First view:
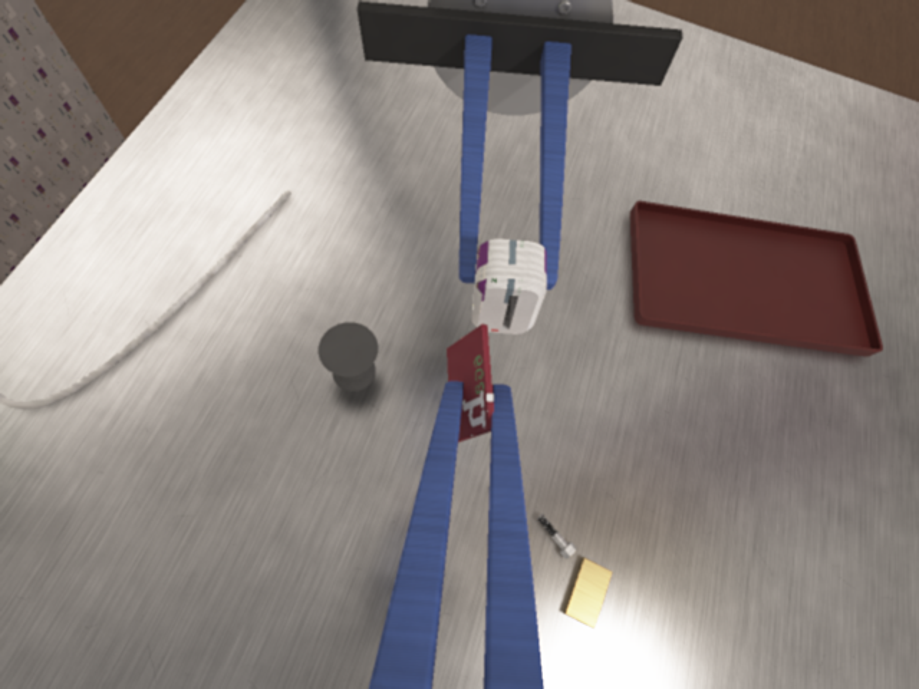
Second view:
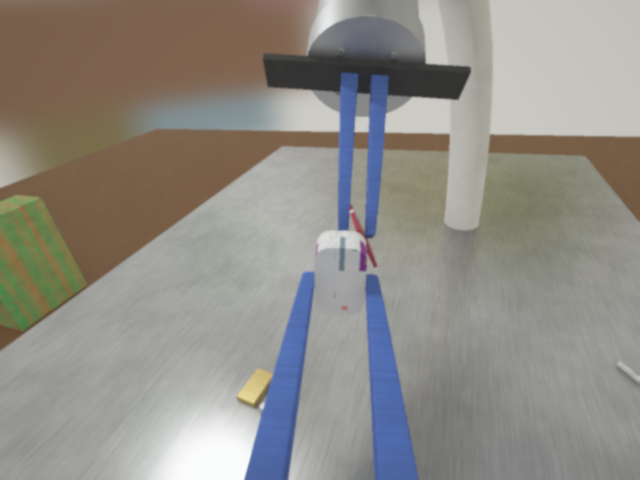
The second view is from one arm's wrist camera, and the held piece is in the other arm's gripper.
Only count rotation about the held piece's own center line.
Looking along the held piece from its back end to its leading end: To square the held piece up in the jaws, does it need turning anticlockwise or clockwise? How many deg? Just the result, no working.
Anticlockwise, 28.7 degrees

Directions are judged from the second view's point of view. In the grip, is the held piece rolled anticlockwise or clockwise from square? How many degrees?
Anticlockwise, 28.7 degrees

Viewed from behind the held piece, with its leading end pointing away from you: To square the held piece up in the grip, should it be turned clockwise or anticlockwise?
Anticlockwise
